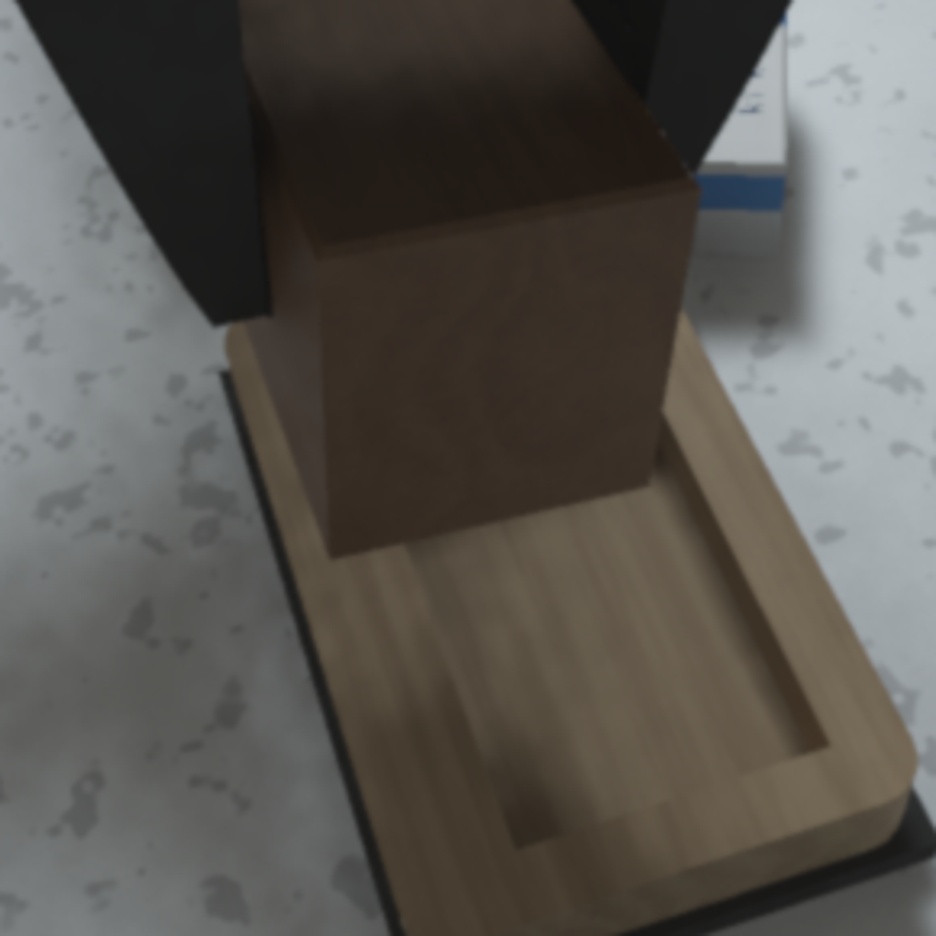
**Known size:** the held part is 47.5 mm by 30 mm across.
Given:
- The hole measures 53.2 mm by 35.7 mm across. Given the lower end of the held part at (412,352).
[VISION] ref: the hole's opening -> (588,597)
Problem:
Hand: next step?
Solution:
Swing the held part's rear end 7° to the left and 7° nearer to the camera, pivoting on its bottom. Shift the held part 15.8 mm to the right and 5.9 mm nearer to the camera. Then guide it straight in.

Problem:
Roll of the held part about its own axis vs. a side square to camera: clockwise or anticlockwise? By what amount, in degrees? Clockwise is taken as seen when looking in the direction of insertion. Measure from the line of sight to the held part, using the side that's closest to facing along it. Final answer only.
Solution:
18° anticlockwise

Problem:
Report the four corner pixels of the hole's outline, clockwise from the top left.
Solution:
(376,467), (649,384), (831,746), (515,850)

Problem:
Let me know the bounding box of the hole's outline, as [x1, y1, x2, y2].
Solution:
[376, 384, 831, 850]

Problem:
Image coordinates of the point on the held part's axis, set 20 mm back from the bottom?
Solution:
(415,186)

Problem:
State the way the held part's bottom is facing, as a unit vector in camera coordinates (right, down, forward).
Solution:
[-0.02, 0.65, 0.76]

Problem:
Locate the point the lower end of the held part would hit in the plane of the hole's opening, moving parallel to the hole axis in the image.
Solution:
(448,568)

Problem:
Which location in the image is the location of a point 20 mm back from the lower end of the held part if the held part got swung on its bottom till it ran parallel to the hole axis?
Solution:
(388,205)

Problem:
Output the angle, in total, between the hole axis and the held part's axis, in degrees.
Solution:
10
